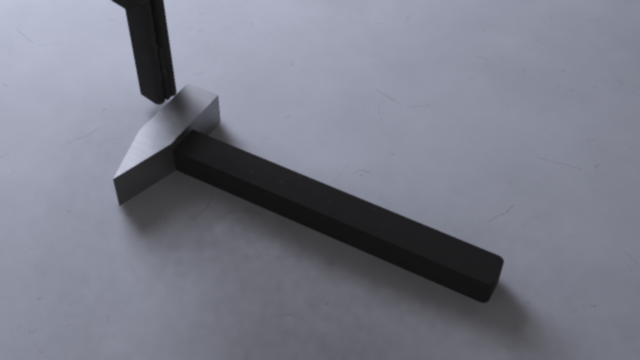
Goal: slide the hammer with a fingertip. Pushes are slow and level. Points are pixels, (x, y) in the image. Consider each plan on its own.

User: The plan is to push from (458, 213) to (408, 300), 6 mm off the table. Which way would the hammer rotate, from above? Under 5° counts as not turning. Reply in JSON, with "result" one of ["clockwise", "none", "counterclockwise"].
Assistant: {"result": "clockwise"}

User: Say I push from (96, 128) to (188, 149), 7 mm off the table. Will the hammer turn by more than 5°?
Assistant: No

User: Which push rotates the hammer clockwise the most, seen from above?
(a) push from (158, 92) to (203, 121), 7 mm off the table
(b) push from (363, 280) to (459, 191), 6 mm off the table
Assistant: (a)

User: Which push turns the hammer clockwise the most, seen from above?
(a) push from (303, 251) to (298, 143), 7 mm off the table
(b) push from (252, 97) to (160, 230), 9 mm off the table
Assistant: (b)
